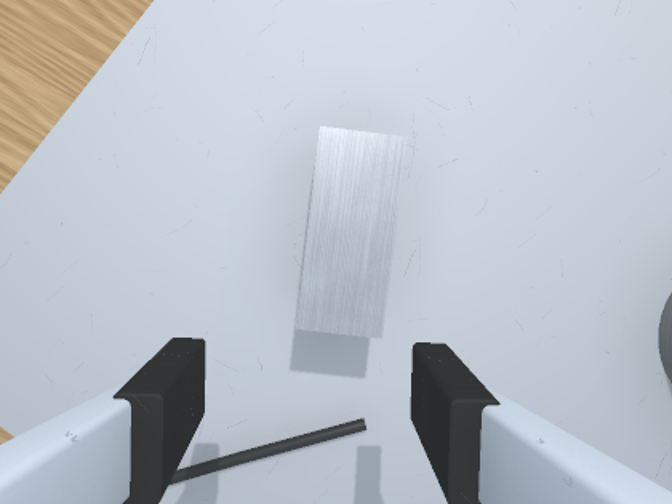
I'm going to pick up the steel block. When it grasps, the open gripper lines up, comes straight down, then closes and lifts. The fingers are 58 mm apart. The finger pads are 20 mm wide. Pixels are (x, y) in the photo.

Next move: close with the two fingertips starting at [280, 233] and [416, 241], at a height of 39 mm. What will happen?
It's held firmly, and lifts cleanly.
